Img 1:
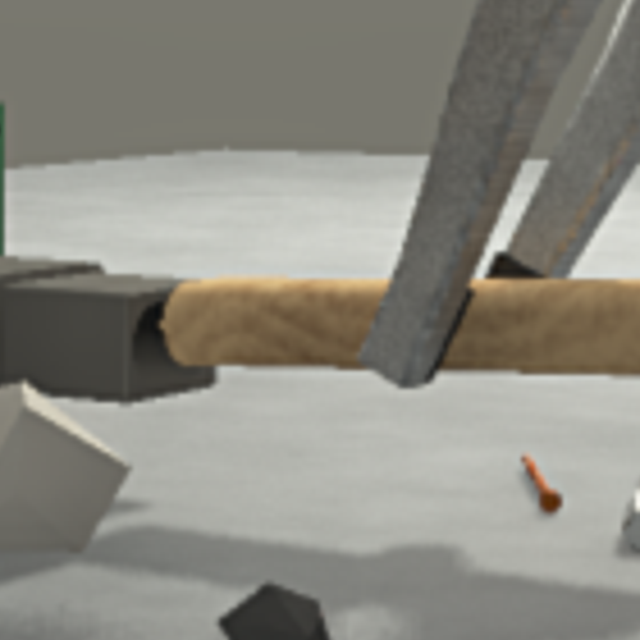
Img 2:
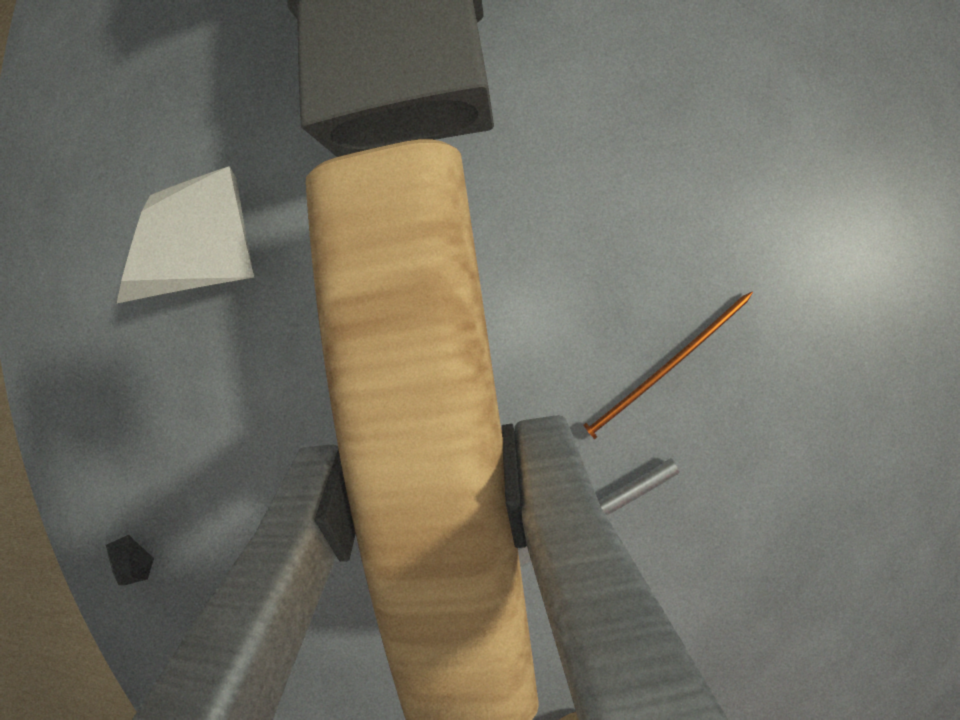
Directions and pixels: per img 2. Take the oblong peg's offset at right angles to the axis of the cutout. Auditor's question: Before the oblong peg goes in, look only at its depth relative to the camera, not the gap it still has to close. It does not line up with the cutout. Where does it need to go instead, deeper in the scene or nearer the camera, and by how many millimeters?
Deeper in the scene, 4.0 mm
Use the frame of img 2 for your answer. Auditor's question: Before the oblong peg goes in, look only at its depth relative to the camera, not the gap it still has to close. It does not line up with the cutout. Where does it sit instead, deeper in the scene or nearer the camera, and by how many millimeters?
Nearer the camera, 4.0 mm
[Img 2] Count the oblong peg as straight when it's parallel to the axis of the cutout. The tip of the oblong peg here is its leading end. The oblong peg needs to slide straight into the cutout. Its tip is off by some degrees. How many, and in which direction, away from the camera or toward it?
3.1 degrees, away from the camera.
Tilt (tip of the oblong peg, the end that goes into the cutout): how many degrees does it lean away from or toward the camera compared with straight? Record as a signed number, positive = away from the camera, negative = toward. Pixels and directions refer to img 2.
3.1°
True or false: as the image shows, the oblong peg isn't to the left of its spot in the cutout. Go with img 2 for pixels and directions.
False
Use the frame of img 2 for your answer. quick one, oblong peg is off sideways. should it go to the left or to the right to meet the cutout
to the right
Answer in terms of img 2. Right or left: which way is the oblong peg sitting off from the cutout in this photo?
left
